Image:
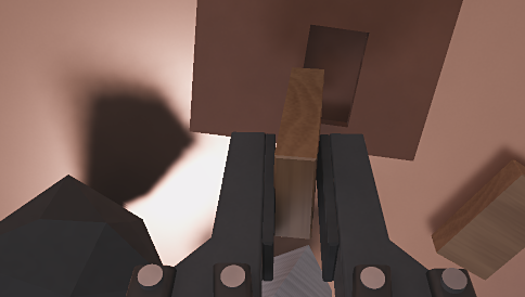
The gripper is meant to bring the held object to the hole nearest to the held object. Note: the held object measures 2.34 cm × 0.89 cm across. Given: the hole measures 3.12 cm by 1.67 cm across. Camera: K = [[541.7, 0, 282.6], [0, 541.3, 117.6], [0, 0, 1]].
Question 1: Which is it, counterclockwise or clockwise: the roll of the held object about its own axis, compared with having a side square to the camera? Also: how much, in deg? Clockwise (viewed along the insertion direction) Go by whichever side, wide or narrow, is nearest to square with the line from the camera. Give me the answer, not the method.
Counterclockwise, 4°
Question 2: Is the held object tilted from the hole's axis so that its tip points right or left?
Right
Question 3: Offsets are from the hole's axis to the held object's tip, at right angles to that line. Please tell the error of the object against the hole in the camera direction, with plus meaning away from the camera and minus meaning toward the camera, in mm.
+4.0 mm
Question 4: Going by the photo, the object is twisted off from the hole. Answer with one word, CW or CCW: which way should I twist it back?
CW
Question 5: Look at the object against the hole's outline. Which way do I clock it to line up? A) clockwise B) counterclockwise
A
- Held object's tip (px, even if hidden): (306, 104)
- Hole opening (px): (330, 78)
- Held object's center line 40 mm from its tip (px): (294, 195)
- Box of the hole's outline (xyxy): [294, 24, 369, 127]
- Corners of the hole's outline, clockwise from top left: (310, 24), (369, 32), (347, 127), (294, 120)
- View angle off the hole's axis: 25°
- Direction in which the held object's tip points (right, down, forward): [0.10, -0.53, 0.84]
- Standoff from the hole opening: 7.9 mm
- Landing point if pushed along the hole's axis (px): (306, 91)
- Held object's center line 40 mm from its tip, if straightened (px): (307, 189)
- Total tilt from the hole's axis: 5°
